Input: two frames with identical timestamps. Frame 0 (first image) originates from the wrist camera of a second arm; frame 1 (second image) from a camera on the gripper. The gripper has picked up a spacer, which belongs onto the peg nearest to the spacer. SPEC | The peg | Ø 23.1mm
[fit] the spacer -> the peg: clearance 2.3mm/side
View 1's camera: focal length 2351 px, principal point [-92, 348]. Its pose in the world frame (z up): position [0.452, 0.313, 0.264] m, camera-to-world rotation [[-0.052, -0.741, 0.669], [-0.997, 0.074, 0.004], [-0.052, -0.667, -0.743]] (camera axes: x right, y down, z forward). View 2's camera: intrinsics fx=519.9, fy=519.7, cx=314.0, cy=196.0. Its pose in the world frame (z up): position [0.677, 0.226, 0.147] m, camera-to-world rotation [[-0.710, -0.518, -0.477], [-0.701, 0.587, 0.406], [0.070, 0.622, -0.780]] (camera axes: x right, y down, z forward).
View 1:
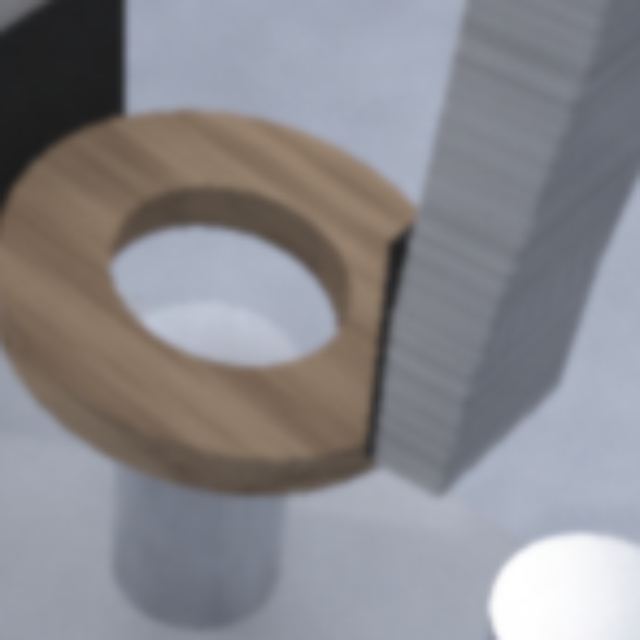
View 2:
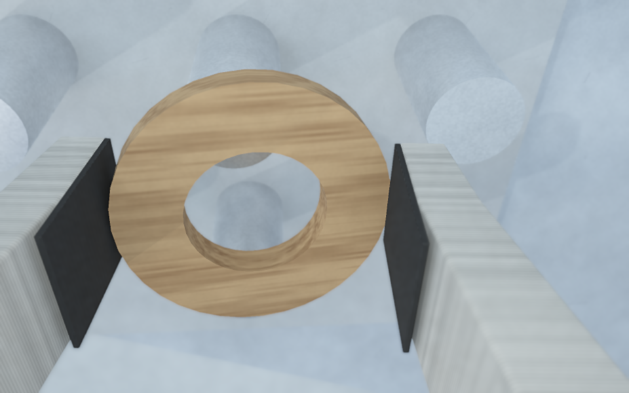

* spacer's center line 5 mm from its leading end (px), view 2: [256, 210]
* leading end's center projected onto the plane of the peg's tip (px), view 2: [255, 147]
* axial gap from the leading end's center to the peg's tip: 18.5 mm
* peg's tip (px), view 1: [207, 370]
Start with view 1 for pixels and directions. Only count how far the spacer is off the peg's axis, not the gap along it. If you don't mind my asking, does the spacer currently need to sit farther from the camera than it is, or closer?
farther
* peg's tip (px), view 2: [231, 126]
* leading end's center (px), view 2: [253, 196]
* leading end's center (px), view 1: [218, 313]
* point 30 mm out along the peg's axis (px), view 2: [222, 213]
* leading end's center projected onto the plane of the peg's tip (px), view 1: [211, 416]
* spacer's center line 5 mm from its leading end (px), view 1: [227, 284]
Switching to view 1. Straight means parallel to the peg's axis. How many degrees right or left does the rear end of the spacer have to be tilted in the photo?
9.2° left.
